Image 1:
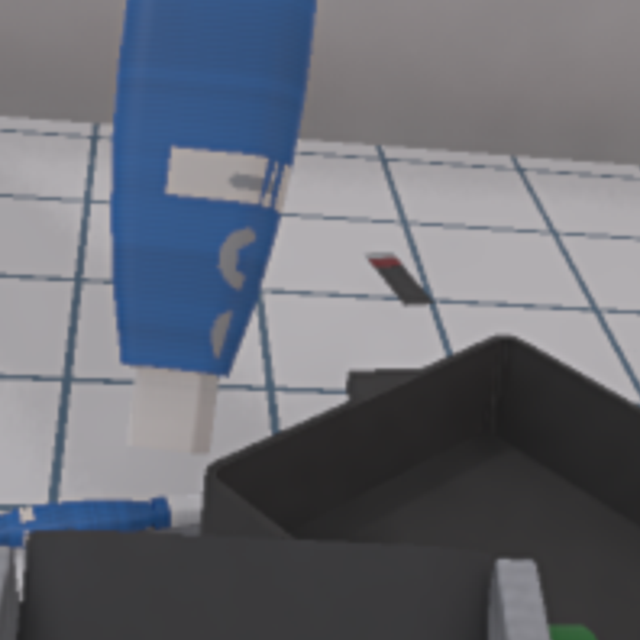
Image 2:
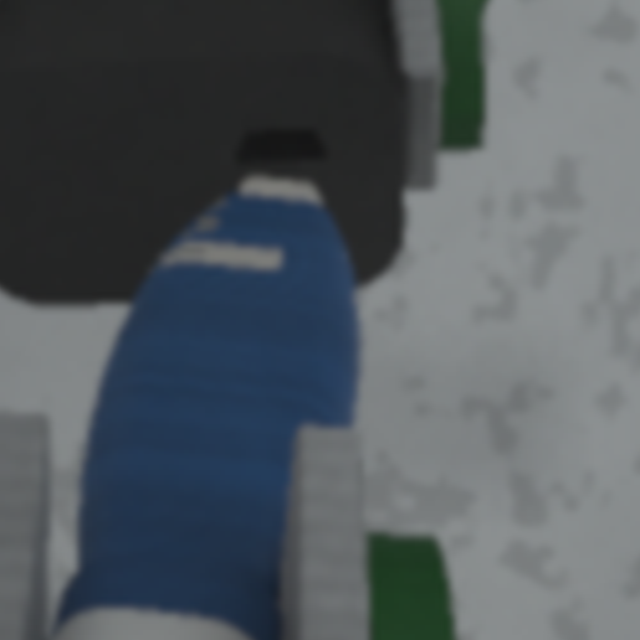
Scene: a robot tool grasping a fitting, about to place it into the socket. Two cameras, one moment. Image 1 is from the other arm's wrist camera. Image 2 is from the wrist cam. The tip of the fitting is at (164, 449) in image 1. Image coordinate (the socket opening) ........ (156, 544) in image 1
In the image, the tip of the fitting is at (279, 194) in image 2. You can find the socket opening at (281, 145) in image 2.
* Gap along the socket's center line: 5.8 mm
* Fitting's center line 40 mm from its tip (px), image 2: (194, 535)
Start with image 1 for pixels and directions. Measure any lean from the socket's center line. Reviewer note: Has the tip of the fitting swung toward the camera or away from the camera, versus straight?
The tip has swung 11° away from the camera.
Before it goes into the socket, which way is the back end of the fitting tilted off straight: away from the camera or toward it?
The back end is tilted 11° toward the camera.
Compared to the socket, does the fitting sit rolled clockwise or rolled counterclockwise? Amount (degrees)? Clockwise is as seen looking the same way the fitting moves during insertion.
Clockwise, 8 degrees
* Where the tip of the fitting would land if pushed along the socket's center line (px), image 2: (280, 146)
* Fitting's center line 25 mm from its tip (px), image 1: (215, 57)
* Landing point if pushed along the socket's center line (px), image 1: (157, 544)
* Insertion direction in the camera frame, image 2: [0.01, -0.48, 0.88]
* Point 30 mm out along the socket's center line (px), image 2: (275, 448)
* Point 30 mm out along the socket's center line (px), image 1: (192, 92)
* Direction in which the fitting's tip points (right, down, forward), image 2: [0.09, -0.31, 0.95]
